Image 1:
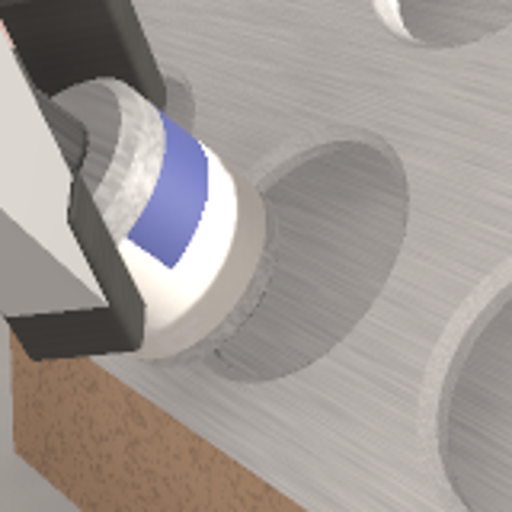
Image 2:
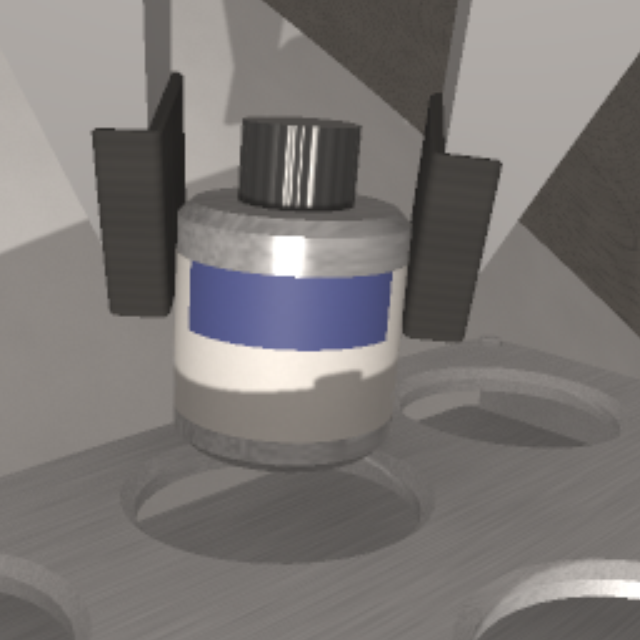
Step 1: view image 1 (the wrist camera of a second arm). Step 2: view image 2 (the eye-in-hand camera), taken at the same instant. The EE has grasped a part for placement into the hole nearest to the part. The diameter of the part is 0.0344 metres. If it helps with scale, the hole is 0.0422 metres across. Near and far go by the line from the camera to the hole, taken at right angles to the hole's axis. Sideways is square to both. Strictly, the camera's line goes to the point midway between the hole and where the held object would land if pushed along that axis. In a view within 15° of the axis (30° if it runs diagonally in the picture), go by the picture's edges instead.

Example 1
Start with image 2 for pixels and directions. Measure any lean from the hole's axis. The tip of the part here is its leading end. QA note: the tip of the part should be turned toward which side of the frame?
Right
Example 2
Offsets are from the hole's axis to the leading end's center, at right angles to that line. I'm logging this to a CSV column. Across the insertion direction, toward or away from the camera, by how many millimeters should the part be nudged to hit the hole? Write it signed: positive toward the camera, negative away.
15.5
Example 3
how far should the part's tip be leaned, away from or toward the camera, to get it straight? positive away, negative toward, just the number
-2°
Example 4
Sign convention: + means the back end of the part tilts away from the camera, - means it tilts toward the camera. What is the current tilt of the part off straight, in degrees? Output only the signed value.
-2
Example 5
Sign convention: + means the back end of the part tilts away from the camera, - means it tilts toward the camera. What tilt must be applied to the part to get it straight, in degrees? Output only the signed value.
+2
